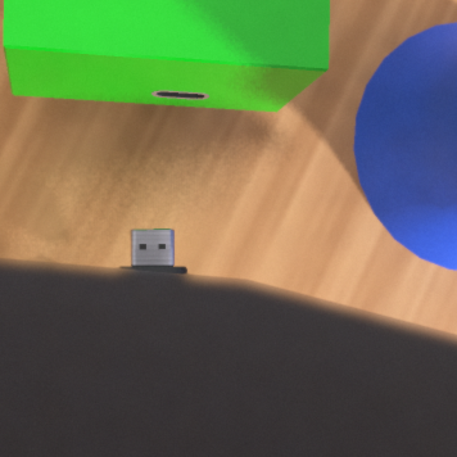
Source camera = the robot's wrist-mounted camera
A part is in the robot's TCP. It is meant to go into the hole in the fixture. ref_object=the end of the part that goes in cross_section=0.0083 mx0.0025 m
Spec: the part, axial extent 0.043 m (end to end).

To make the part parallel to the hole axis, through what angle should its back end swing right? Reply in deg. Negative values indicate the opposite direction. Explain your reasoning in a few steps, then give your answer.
Tip at [152, 229]
10 mm back along its center line: [152, 282]
If it were straight, that would be at [151, 282]
The difference has a component of 1.4 px right
At about 5.31 px/mm, that's 1.4 / 5.31 = 0.3 mm
Its back end leans asin(0.3 / 10) = 2° that way, so its tip points left
=> -2

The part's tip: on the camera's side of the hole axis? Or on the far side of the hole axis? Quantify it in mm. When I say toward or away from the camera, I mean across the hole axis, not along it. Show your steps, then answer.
Tip at [152, 229], hole at [180, 94]
Gap along the axis ≈ 23.9 mm
Pushed straight in, it lands at [155, 102]
Its miss has a component of 8.4 px away from the camera
Scale that way ≈ 1.42 px/mm
Offset = 8.4 / 1.42 = 5.9 mm
=> Far side, 5.9 mm

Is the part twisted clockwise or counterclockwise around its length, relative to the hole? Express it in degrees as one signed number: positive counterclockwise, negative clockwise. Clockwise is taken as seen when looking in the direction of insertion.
10
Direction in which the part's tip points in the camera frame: [0.00, -1.00, -0.02]
